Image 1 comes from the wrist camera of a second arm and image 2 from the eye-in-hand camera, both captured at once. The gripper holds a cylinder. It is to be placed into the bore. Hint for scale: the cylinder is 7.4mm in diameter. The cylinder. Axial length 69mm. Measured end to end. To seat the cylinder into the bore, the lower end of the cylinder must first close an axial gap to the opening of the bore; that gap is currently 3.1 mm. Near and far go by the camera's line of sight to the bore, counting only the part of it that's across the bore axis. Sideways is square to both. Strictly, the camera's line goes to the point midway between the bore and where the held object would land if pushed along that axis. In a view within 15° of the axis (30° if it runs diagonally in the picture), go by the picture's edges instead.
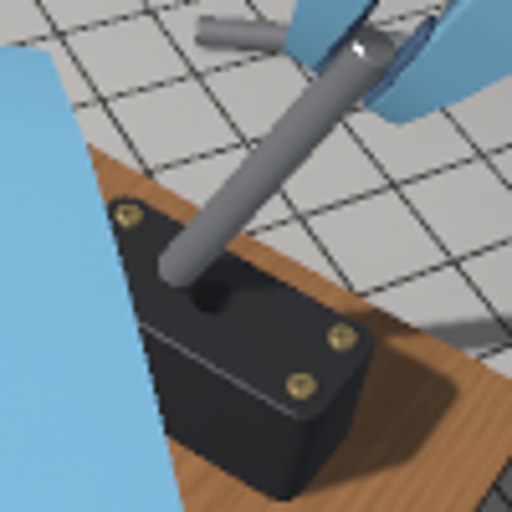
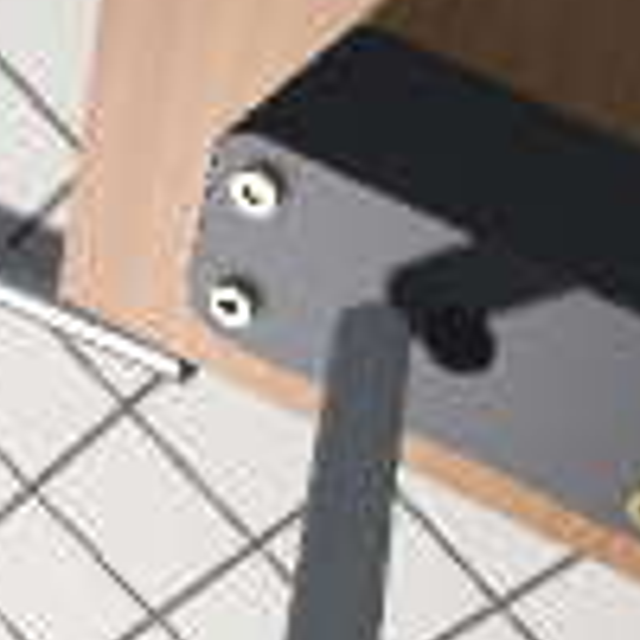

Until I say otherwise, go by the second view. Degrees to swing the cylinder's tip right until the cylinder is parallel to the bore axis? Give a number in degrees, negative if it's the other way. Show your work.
Tip at (372, 333)
30 mm back along its center line: (345, 537)
If it were straight, that would be at (213, 507)
The difference has a component of 119.2 px right
At about 12.31 px/mm, that's 119.2 / 12.31 = 9.7 mm
Its back end leans asin(9.7 / 30) = 19° that way, so its tip points left
So: 19
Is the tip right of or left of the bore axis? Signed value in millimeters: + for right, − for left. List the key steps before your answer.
Tip at (372, 333), bore at (458, 339)
Gap along the axis ≈ 3.1 mm
Pushed straight in, it lands at (386, 317)
Its miss has a component of 68.7 px left
Scale that way ≈ 10.78 px/mm
Offset = 68.7 / 10.78 = 6.4 mm
So: -6.4
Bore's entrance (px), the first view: (212, 297)
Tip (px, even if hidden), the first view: (175, 270)
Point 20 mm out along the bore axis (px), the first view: (226, 220)
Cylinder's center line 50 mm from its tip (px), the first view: (313, 115)
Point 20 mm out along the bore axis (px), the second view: (364, 451)
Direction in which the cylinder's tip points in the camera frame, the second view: [0.02, -0.62, 0.78]
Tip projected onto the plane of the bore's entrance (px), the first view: (174, 281)
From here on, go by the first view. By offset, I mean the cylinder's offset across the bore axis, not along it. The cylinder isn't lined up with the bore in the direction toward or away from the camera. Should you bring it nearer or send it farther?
Nearer
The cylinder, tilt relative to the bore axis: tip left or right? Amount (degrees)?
Left, 20°
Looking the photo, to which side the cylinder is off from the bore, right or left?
Left
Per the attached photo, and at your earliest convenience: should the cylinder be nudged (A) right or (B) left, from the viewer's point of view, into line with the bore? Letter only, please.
A
